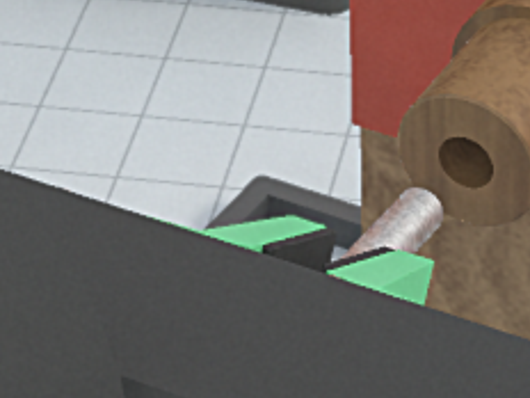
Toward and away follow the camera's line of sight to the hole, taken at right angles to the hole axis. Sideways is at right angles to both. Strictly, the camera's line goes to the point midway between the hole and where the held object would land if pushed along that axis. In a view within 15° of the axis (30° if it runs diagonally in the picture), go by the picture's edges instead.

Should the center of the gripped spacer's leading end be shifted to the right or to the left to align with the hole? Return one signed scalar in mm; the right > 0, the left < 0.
0.6
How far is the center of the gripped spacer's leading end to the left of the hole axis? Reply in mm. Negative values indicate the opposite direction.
0.6
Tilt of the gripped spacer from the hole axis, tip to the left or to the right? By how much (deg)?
right, 2°
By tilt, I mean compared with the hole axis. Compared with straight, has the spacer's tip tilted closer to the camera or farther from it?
Farther from the camera.
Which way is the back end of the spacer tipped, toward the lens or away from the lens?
Toward the lens
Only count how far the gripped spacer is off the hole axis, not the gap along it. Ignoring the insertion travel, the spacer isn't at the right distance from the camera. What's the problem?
It's too close to the camera.
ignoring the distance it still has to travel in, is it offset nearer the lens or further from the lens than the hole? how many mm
nearer the lens, 0.9 mm
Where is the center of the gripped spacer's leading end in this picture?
(421, 209)
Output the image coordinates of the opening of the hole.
(466, 162)
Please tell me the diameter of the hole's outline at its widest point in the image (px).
61 px
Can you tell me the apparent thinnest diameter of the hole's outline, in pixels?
44 px
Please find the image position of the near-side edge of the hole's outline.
(480, 145)
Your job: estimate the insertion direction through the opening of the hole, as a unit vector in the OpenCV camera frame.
[0.40, -0.55, 0.74]
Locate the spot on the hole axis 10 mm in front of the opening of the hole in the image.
(433, 202)
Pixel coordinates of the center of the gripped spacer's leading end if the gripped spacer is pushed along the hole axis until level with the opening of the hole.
(465, 156)
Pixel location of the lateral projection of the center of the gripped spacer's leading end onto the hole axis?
(421, 216)
